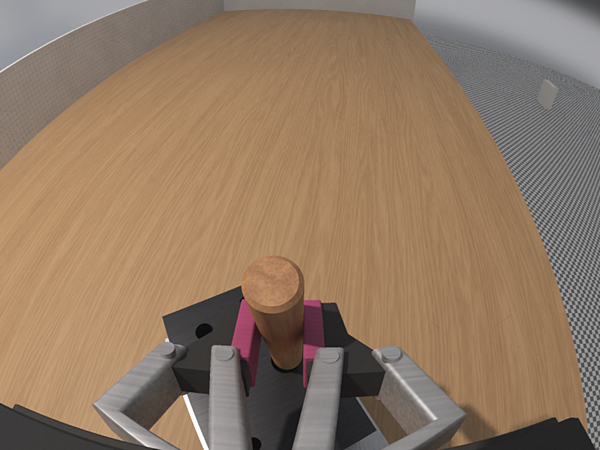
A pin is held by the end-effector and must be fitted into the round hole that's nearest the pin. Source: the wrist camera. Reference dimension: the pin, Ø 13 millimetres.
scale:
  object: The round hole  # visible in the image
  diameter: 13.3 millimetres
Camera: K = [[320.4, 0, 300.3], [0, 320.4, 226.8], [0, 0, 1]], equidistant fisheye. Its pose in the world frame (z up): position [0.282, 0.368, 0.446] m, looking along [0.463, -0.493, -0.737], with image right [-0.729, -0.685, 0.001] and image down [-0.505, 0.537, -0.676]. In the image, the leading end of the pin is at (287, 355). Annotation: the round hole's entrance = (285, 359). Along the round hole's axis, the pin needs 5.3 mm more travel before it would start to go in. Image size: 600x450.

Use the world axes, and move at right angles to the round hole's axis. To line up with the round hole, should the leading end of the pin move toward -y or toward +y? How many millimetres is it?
0.8 mm +y
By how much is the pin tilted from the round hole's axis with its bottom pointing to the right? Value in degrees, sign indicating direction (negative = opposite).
+1
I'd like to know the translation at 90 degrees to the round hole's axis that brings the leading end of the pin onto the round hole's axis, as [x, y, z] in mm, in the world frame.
[0.7, 0.8, 0.0]
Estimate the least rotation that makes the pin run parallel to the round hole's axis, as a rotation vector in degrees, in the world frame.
[7, 6, 0]
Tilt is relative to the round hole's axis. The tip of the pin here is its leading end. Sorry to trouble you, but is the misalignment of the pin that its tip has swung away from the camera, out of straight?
Yes
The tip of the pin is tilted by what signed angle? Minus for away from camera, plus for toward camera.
-9°
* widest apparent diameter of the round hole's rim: 29 px
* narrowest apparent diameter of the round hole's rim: 27 px
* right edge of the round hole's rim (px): (300, 357)
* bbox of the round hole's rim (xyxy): [270, 346, 300, 373]
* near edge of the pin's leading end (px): (288, 367)
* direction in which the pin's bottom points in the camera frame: [0.00, 0.55, 0.84]
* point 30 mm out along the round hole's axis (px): (282, 333)
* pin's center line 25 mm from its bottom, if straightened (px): (284, 333)
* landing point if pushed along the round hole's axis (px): (287, 359)
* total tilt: 9 deg
